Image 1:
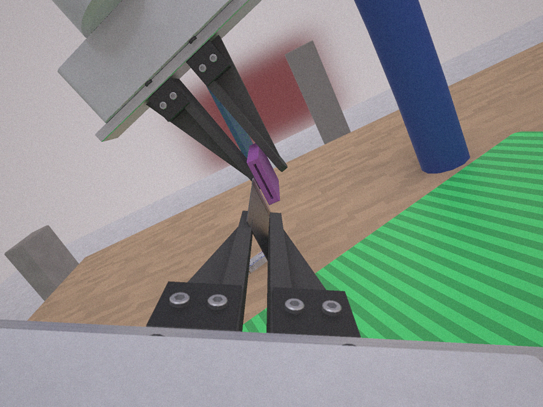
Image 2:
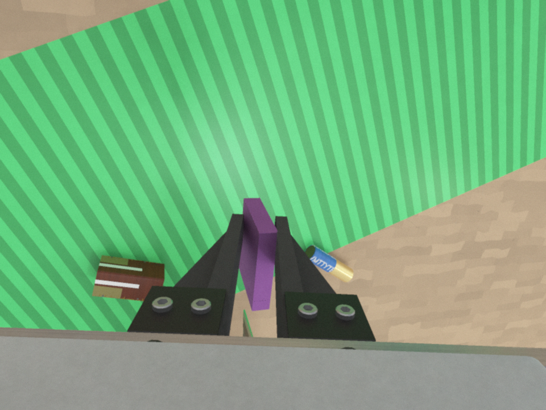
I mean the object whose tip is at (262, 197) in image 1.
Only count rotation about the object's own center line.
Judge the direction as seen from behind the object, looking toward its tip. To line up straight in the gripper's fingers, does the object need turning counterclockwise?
no
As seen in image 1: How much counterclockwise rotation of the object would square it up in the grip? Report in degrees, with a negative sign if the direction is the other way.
-29
